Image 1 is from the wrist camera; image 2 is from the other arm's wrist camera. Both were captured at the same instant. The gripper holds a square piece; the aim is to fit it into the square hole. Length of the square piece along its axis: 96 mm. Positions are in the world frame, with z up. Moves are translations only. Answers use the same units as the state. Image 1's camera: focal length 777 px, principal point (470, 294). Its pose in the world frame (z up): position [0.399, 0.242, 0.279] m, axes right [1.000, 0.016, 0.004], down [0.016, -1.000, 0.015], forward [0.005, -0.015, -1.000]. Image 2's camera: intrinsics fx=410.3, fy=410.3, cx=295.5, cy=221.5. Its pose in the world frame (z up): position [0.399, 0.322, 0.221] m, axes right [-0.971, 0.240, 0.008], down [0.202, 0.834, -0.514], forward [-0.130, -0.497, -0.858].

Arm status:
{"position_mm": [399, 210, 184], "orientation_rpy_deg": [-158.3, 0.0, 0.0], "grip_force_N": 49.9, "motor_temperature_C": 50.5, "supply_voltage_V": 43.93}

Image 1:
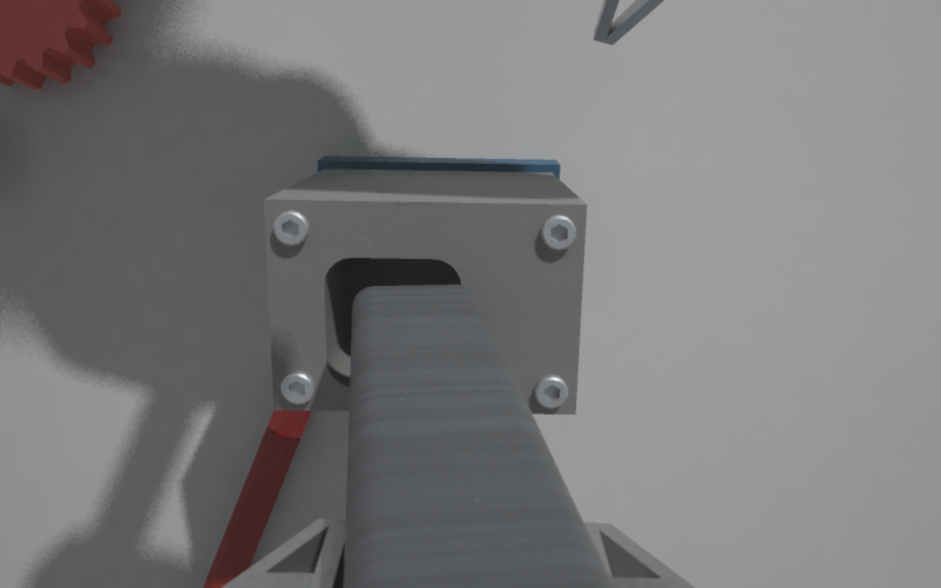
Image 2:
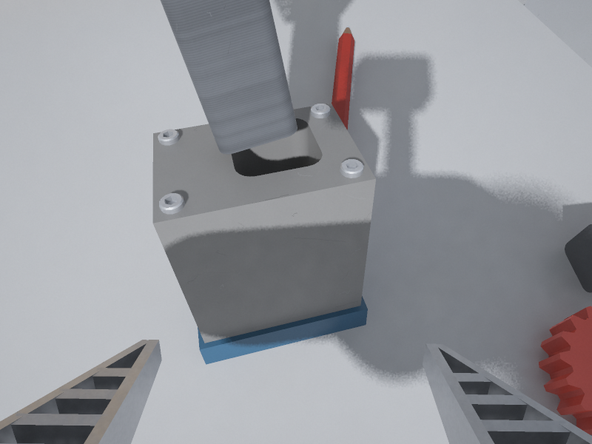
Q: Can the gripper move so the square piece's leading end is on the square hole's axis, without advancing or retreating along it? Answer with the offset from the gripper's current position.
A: [-5, 2, 0]

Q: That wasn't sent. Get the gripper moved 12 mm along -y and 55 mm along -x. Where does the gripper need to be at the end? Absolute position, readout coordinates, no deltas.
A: [344, 198, 184]
